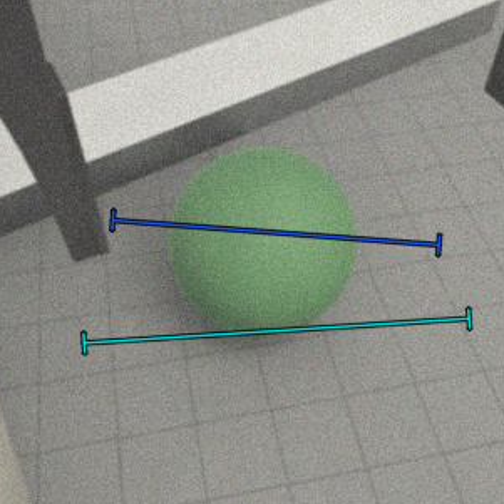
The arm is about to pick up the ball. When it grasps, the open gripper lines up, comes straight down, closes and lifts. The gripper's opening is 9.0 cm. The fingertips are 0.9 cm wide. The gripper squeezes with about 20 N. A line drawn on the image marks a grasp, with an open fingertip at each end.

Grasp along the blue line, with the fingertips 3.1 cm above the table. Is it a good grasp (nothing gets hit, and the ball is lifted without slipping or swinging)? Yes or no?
Yes
